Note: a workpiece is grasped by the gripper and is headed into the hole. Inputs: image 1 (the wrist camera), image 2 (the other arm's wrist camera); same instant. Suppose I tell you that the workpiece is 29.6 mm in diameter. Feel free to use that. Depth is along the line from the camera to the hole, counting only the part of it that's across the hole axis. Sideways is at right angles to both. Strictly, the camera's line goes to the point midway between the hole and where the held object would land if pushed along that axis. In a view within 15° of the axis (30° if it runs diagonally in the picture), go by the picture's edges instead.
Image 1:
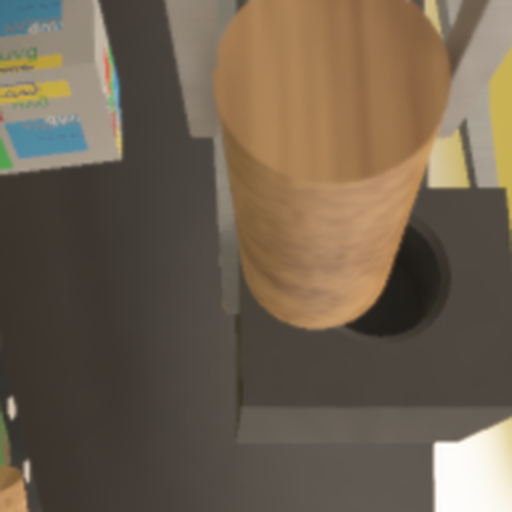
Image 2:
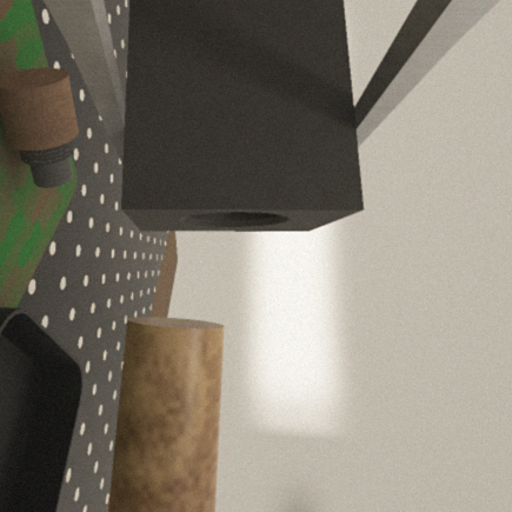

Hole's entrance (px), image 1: x=378, y=271
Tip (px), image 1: x=315, y=255
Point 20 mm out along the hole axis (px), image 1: x=392, y=245
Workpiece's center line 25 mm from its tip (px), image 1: x=318, y=215
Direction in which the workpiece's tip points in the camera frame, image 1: [0.06, 0.39, 0.92]
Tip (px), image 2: x=175, y=322
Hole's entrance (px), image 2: x=233, y=220
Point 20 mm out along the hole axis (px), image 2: x=235, y=287
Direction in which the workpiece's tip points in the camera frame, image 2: [0.07, -0.97, 0.24]
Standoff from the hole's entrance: 30.5 mm
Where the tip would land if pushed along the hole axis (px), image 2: x=176, y=222
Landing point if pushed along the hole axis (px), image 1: x=302, y=293
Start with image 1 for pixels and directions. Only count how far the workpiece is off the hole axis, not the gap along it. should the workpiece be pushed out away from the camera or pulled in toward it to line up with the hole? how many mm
pushed out away from the camera, 12.5 mm
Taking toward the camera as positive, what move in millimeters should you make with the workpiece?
-12.5 mm
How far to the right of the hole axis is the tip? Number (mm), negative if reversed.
-13.6
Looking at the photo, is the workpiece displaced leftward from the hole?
Yes
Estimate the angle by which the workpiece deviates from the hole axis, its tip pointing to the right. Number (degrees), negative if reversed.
3
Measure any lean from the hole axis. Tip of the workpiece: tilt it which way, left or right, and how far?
3° to the left
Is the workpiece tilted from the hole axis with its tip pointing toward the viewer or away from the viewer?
Away
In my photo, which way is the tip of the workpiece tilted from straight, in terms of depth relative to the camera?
Away from the camera
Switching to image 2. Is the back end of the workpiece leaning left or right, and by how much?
Left, 4°
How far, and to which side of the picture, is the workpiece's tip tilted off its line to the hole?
4° to the right
